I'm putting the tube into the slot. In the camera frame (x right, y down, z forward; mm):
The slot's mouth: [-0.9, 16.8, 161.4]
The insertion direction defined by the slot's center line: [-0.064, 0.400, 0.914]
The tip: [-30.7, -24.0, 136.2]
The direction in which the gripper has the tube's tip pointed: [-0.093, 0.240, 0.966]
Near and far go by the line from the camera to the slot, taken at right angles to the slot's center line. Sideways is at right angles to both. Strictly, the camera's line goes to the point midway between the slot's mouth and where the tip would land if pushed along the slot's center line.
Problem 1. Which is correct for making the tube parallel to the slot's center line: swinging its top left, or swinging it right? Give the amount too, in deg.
1 deg left
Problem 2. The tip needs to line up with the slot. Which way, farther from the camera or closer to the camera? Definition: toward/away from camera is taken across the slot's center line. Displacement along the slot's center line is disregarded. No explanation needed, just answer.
closer
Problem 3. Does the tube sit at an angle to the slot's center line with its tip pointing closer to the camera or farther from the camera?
farther
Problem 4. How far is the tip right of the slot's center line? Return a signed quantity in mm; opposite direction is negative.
-29.0
